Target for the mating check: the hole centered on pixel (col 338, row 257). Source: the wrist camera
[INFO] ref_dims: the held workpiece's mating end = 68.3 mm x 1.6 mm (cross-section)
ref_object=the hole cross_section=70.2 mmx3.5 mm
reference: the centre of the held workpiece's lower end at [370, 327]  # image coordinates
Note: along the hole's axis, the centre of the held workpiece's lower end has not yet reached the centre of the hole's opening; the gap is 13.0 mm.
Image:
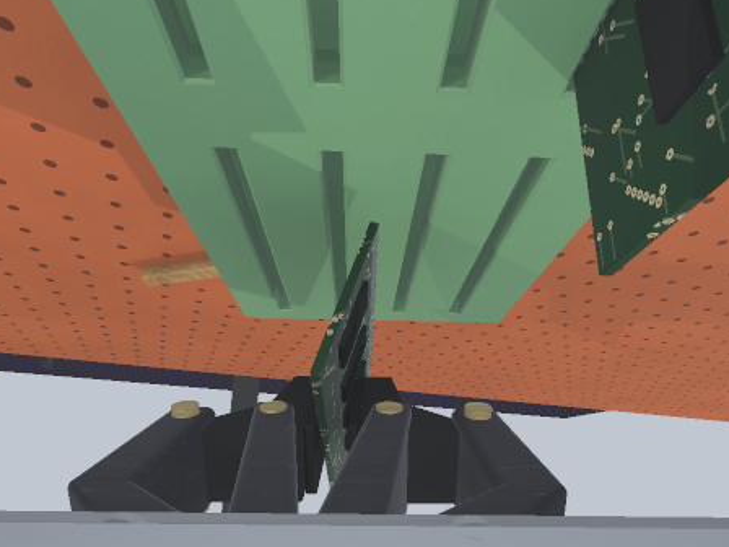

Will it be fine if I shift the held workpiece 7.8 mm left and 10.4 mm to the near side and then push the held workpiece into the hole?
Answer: Not yet. Swing the held workpiece's tail end 16° right and 15° to the far side, pivoting on its leading end. Roll it 3° clockwise, as seen from its tail end. Then make that move, and push it straight in.

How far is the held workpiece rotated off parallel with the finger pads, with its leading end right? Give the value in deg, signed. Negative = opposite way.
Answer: 15
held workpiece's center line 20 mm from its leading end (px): [345, 400]
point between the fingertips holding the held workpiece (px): [343, 404]
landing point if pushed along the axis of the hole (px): [370, 277]
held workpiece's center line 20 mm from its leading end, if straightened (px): [369, 410]
